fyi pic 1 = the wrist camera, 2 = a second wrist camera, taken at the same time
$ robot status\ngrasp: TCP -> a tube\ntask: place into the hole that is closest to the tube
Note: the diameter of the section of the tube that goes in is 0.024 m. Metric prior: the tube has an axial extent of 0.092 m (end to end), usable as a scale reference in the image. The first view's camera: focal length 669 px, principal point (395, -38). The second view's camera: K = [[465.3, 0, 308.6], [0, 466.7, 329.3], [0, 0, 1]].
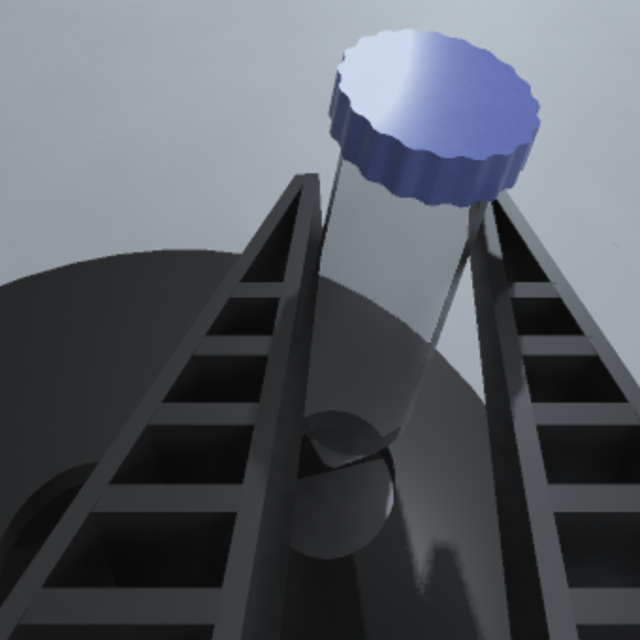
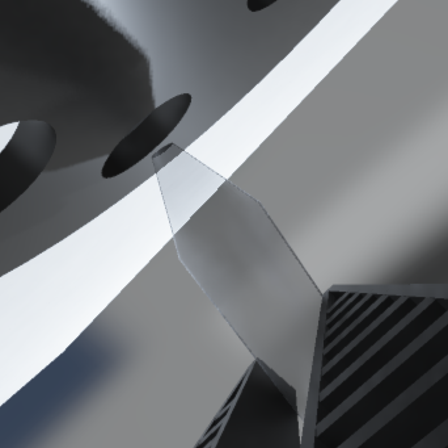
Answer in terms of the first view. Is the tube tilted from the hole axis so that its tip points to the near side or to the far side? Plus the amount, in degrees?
Far side, 0.4°

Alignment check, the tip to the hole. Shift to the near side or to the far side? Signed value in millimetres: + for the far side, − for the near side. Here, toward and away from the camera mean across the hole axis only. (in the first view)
-3.2

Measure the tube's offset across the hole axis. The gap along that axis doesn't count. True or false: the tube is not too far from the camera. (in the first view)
False

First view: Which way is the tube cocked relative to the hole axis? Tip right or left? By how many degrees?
Left, 7.2°

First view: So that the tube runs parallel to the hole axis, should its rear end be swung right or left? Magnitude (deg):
Left, 7.2°

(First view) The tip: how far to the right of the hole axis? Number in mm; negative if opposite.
0.2

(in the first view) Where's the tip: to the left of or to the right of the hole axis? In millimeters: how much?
Right, 0.2 mm

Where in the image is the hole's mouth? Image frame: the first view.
(330, 478)

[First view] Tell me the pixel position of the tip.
(333, 450)

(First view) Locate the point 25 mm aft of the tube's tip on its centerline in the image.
(355, 374)

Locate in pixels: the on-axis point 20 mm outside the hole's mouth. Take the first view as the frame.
(334, 417)

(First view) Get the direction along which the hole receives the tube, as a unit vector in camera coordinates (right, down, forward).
[-0.08, 0.90, 0.42]

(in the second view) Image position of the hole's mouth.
(147, 137)

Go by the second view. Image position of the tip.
(162, 150)

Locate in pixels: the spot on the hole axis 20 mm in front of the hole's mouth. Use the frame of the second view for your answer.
(211, 208)

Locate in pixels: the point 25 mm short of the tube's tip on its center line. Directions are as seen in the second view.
(228, 242)

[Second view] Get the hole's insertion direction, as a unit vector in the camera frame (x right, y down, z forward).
[-0.65, -0.71, -0.27]

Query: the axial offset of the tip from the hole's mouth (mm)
3.3 mm

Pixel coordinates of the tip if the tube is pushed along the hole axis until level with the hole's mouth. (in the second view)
(151, 138)

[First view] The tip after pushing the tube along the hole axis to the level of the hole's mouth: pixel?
(333, 460)

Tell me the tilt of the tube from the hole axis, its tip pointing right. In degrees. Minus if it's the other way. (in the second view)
7.1

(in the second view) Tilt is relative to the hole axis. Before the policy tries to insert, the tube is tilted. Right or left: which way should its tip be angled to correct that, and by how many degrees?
Left, 7.1 degrees

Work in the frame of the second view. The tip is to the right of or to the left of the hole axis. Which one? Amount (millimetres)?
Right, 0.5 mm
